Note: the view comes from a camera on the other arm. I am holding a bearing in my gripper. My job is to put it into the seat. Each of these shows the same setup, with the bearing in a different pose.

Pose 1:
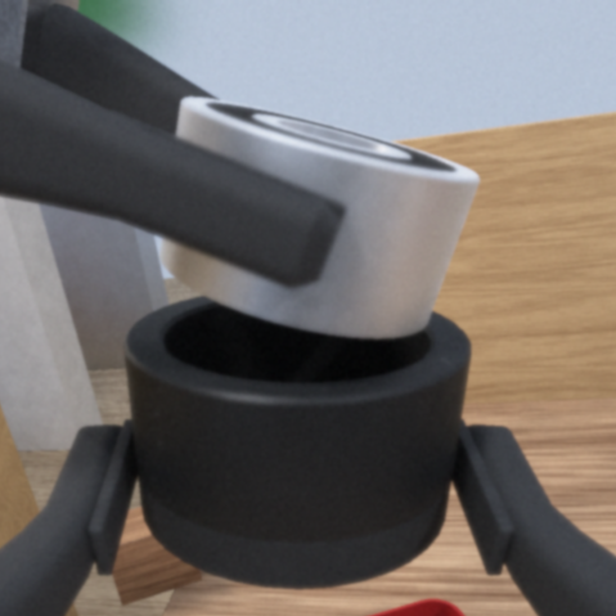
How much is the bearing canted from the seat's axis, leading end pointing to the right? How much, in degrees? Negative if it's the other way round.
-12.8
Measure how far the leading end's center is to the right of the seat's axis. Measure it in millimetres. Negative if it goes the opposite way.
-0.1
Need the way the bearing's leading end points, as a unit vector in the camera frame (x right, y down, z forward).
[-0.22, 0.83, 0.51]

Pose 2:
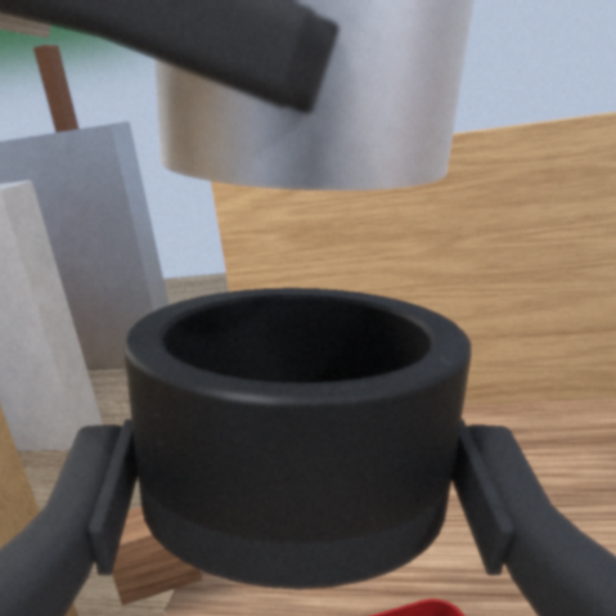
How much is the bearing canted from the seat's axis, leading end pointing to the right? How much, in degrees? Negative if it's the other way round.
-1.7
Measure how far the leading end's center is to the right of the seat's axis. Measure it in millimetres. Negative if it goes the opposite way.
0.3
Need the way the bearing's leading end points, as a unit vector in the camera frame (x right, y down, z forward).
[-0.03, 0.84, 0.54]

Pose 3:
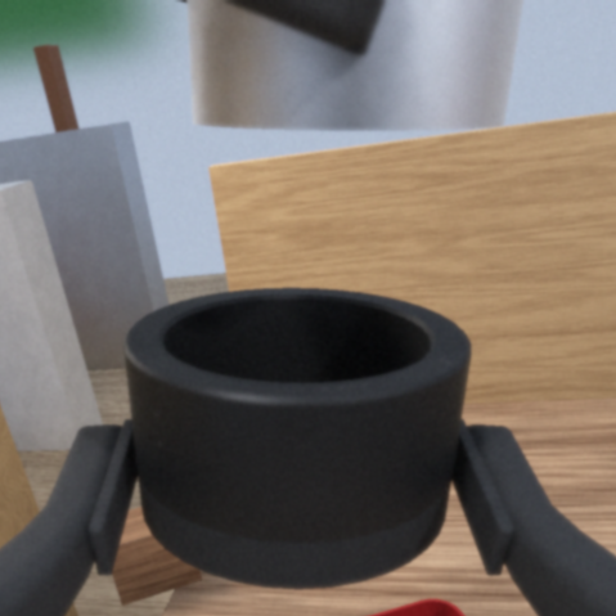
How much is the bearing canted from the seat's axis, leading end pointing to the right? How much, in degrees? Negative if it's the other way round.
0.0
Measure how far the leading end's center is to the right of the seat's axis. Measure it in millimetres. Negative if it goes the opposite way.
4.8
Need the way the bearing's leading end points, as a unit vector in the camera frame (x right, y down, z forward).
[0.00, 0.87, 0.49]

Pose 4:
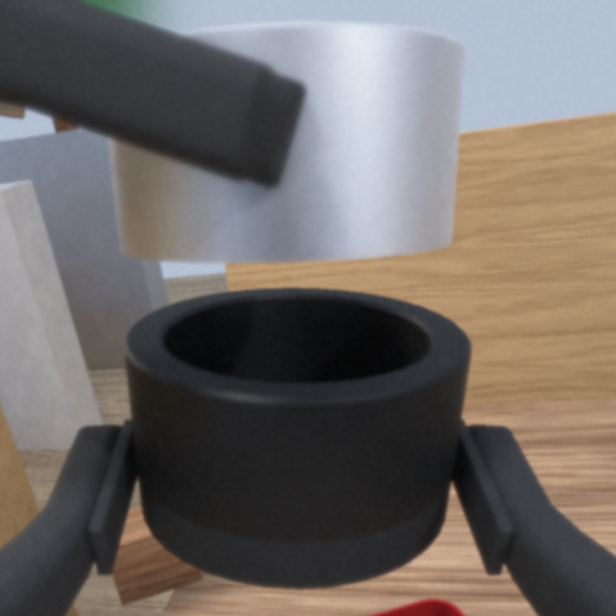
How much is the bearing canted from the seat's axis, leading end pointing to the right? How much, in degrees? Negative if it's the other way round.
2.0
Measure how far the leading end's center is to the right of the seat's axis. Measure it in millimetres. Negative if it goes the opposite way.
-1.5
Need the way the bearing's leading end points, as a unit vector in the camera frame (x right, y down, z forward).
[0.03, 0.92, 0.39]

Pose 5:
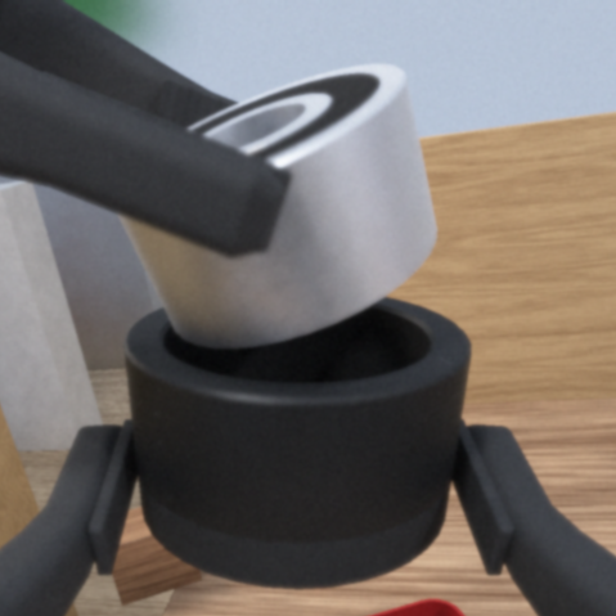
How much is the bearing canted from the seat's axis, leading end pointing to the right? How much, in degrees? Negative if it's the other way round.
19.3
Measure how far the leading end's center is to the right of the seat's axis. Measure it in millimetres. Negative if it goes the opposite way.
0.0
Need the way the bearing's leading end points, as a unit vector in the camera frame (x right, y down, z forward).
[0.34, 0.73, 0.60]

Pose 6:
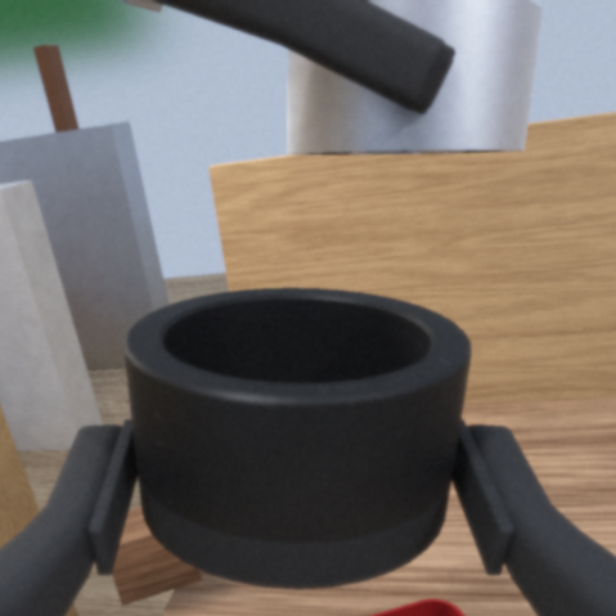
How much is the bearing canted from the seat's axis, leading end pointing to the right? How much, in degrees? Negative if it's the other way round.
1.3
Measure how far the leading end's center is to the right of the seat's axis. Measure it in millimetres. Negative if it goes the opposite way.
12.7
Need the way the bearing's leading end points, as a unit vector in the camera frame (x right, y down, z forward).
[0.01, 0.91, 0.41]

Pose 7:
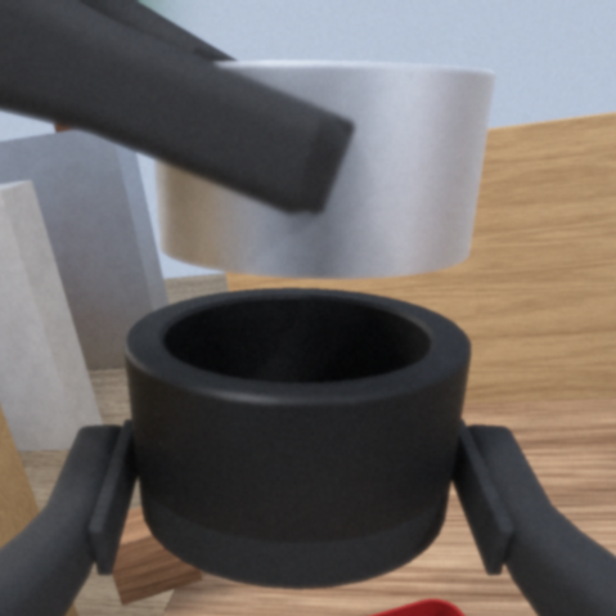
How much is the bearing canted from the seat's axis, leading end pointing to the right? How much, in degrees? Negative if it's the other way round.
-0.5
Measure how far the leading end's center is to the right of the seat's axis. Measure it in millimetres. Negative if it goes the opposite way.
1.6
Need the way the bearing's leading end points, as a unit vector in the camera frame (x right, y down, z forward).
[-0.01, 0.88, 0.47]

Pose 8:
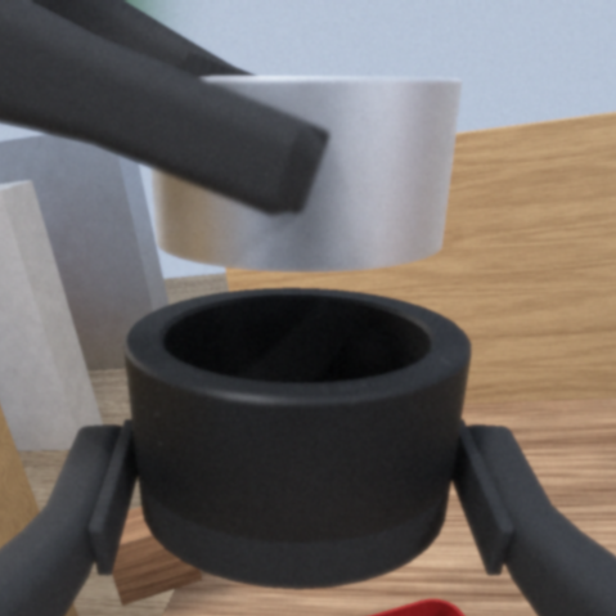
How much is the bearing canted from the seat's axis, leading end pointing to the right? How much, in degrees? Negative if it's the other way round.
0.0
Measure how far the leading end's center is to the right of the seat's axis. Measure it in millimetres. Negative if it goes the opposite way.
0.0
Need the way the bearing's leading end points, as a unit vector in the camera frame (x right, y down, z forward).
[0.00, 0.87, 0.49]
